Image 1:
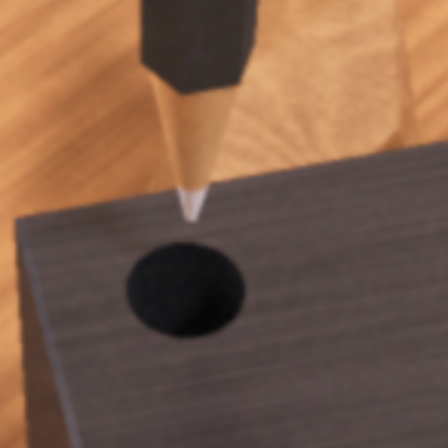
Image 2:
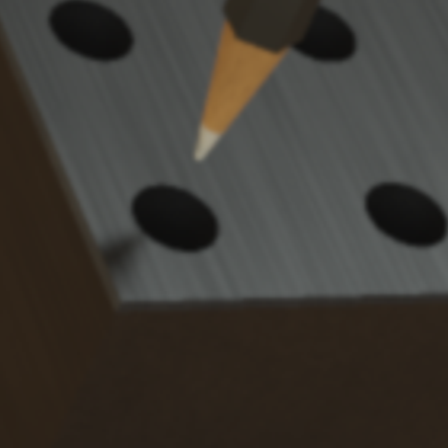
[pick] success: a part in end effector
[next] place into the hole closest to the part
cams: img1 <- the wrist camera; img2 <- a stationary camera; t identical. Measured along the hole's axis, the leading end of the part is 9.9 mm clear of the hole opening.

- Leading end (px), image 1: (191, 217)
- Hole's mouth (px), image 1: (185, 289)
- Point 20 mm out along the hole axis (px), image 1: (191, 146)
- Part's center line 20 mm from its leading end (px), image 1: (197, 62)
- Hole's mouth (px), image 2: (175, 218)
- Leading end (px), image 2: (198, 157)
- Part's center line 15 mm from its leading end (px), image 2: (242, 63)
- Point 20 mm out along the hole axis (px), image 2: (233, 96)
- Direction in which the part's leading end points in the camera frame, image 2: [-0.34, 0.67, 0.66]
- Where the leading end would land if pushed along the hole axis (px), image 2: (170, 216)
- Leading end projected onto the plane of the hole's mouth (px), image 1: (188, 285)
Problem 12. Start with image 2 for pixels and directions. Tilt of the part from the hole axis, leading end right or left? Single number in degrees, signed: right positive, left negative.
0
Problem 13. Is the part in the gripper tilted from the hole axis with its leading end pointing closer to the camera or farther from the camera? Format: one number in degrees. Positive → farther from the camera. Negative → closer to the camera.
0
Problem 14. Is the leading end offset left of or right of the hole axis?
Left
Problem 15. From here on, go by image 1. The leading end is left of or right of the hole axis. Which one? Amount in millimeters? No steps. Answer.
Right, 0.2 mm
